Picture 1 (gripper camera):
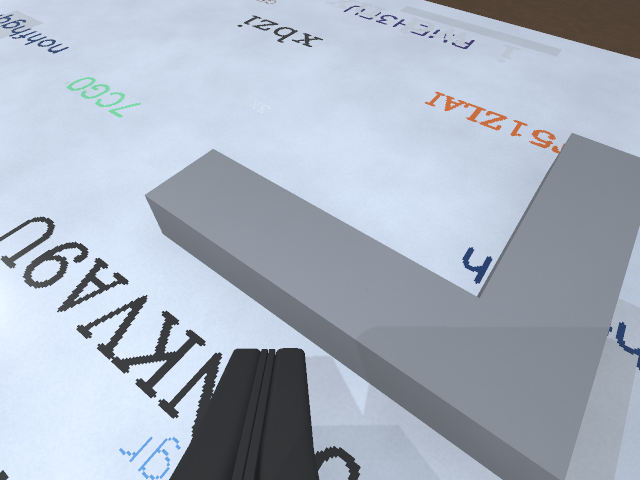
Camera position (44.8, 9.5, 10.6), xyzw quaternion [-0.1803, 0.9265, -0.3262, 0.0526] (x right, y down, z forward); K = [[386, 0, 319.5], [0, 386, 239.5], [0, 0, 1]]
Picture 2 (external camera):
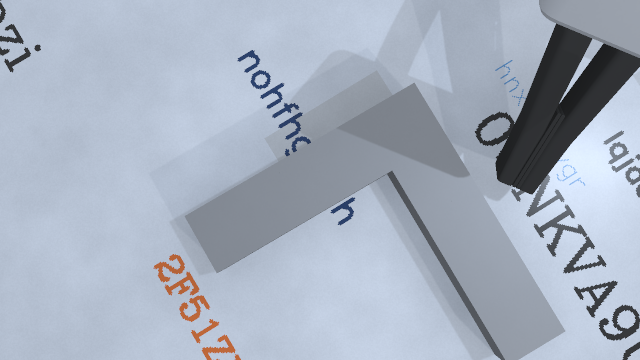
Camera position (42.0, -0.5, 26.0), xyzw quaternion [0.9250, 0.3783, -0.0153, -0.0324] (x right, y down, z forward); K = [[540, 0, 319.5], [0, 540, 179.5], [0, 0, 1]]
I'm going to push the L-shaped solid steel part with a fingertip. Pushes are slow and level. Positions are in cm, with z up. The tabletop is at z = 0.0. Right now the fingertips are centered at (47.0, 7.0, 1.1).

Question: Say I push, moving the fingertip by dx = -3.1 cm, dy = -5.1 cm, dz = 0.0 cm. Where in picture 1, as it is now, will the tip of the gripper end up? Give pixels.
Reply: (437, 264)

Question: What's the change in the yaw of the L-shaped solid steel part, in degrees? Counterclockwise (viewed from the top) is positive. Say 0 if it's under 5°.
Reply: 0

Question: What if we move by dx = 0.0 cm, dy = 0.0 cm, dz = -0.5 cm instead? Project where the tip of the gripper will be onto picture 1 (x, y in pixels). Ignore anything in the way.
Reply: (271, 389)

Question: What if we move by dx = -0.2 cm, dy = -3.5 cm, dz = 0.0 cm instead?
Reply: (327, 272)
